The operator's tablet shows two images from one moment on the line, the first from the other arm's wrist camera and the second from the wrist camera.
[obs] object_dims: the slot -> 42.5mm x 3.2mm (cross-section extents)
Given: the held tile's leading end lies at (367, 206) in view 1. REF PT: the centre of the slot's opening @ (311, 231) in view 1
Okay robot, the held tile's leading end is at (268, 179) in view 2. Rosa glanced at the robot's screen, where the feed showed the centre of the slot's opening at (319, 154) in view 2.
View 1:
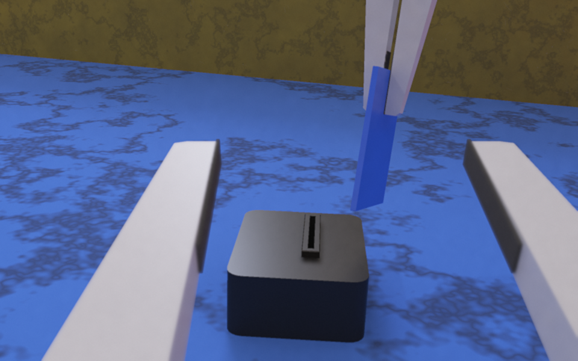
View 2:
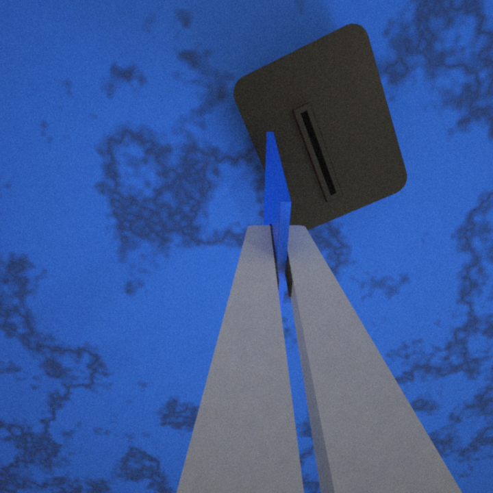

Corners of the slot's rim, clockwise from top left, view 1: (309, 215), (315, 216), (314, 248), (307, 248)
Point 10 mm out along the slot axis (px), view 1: (312, 213)
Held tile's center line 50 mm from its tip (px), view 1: (383, 107)
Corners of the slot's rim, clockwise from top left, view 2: (300, 113), (306, 110), (336, 193), (330, 195)
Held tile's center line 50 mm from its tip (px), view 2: (276, 237)
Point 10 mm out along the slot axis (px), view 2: (323, 156)
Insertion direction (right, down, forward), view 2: [-0.01, -0.35, 0.94]
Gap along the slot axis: 16 mm
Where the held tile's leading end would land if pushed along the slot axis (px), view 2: (265, 174)
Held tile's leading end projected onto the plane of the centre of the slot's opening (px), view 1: (365, 235)

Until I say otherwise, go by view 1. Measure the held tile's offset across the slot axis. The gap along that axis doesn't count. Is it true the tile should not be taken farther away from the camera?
No

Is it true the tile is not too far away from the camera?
Yes

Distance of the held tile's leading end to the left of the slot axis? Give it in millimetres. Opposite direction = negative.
-27

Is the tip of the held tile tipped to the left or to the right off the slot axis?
Left

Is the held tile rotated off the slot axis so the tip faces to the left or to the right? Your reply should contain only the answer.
Left

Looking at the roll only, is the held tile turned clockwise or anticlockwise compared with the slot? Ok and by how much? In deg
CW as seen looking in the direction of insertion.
Clockwise, 24°

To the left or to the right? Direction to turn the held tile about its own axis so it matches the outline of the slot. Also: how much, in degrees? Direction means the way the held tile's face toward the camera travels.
Right, 24°

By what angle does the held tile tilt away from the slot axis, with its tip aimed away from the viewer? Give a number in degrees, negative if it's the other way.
-11

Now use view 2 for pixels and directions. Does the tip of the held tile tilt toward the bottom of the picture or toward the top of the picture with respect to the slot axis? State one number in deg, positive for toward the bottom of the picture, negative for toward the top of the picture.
-12

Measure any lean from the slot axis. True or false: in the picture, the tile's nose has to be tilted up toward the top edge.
False

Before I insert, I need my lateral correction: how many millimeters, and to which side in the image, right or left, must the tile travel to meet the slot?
26 mm, right

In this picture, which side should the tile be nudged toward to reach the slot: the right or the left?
It should be nudged toward the right.
